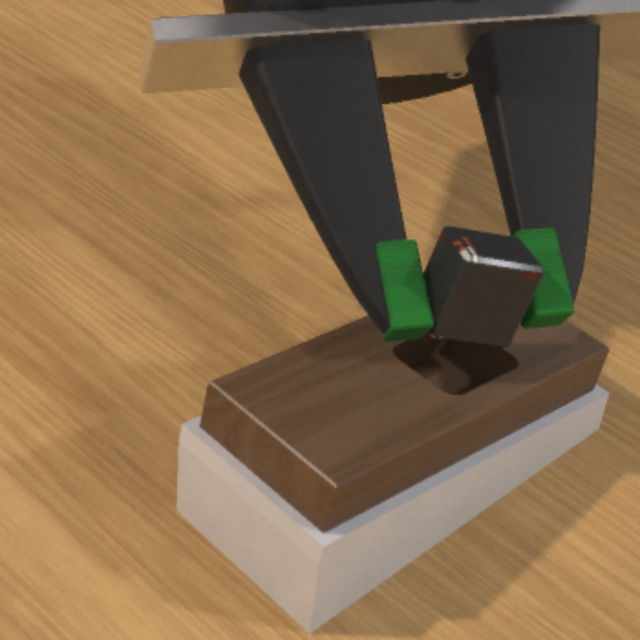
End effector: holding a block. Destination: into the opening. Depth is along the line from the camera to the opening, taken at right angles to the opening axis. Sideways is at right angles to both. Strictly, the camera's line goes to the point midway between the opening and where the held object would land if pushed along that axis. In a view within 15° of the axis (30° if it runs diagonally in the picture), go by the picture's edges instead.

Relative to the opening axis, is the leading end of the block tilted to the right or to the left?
Left
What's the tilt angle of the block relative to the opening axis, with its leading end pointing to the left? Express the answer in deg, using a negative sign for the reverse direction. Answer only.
6
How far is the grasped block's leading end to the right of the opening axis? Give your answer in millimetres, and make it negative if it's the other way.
-1.4
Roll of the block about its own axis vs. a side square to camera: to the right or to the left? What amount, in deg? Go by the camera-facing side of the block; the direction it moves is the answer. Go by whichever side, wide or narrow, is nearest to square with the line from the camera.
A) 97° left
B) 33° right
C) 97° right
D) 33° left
B
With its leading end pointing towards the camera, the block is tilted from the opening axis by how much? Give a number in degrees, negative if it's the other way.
7
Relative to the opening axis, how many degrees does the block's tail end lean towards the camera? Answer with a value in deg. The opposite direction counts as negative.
-7
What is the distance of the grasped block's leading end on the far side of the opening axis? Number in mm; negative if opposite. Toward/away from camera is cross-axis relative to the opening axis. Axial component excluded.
-2.6
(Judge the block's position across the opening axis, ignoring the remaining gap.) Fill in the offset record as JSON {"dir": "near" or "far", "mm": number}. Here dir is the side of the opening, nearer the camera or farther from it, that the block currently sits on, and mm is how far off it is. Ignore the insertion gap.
{"dir": "near", "mm": 2.6}
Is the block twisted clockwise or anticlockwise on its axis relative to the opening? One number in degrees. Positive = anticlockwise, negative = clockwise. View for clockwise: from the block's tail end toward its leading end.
-29
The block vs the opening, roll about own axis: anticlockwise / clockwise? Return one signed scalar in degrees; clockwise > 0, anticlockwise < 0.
29
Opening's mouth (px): x=455, y=356
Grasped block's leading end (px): x=458, y=327
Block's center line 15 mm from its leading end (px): x=485, y=267
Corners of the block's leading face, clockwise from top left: x=413, y=306, x=482, y=316, x=504, y=347, x=432, y=337
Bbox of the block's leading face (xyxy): [413, 306, 504, 347]
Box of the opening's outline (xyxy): [385, 317, 525, 399]
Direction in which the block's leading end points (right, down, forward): [-0.26, 0.84, 0.48]
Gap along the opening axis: 9.3 mm
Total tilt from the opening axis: 9°
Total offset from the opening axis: 3.0 mm
